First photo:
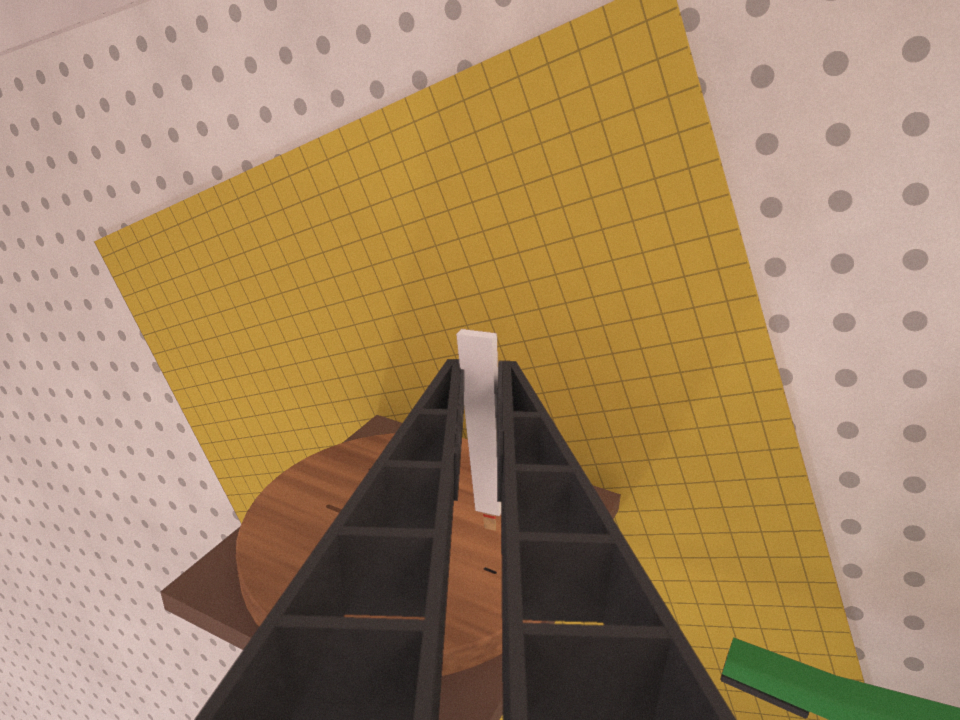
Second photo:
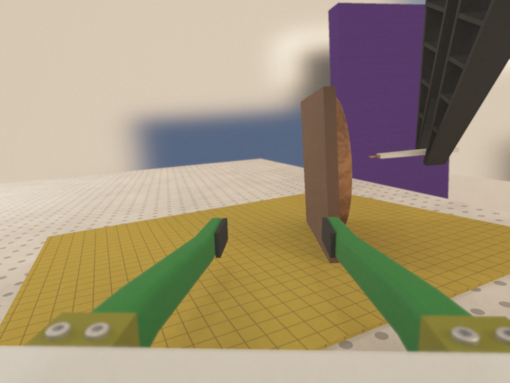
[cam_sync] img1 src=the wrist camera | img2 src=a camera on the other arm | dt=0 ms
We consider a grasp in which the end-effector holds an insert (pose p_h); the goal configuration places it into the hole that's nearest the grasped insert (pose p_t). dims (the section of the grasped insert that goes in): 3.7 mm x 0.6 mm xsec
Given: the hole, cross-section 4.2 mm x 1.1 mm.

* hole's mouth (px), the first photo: (490, 570)
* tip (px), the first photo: (490, 528)
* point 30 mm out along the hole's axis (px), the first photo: (493, 489)
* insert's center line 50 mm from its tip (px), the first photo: (479, 371)
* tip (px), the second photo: (369, 156)
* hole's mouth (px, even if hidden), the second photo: (344, 160)
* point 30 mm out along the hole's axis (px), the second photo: (388, 157)
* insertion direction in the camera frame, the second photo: [-1.00, 0.07, 0.02]
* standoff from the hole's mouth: 17 mm
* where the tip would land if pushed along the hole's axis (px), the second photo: (344, 158)
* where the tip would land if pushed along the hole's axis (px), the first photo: (488, 573)

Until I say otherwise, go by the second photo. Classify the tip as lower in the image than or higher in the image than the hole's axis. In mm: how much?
higher, 1 mm

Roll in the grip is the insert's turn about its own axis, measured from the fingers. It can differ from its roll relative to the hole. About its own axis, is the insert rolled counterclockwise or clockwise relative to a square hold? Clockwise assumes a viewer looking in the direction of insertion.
clockwise

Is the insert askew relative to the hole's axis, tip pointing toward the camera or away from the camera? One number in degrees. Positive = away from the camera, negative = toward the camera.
-5.3

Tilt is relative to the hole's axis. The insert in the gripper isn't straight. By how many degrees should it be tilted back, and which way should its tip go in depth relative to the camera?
5.3°, tip away from the camera

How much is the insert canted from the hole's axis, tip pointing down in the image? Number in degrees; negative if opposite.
1.1

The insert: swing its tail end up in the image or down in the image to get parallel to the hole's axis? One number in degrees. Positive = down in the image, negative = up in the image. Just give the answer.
1.1

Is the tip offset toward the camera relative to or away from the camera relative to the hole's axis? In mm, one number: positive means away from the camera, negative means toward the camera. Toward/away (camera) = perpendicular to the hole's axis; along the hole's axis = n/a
0

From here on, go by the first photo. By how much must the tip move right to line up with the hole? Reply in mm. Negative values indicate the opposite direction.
0
